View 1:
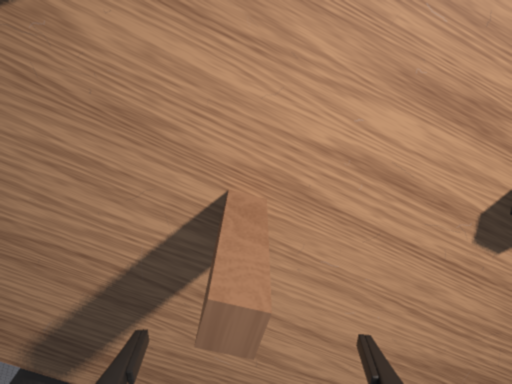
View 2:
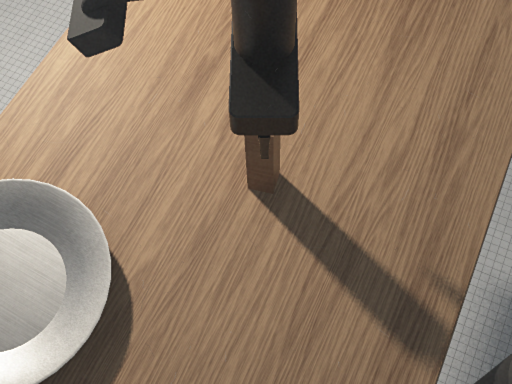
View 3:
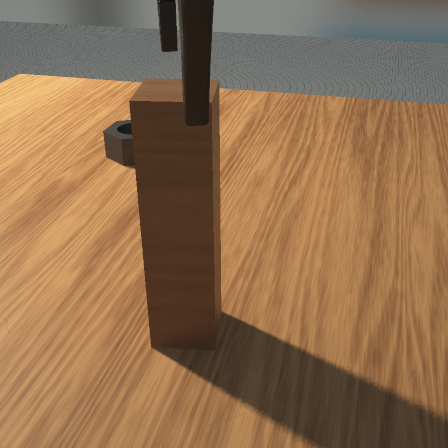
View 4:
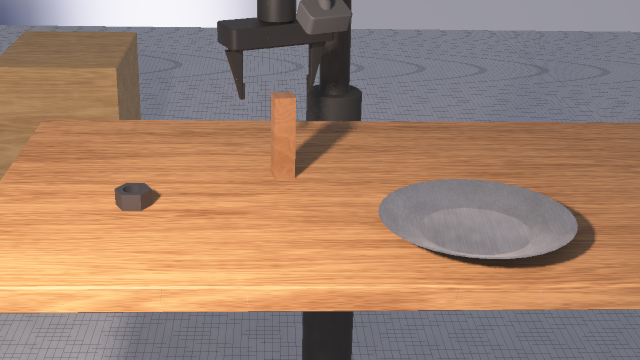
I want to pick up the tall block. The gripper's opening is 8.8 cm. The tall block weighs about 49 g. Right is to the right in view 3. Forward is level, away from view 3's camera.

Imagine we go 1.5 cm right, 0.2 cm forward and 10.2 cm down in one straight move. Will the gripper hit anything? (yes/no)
yes
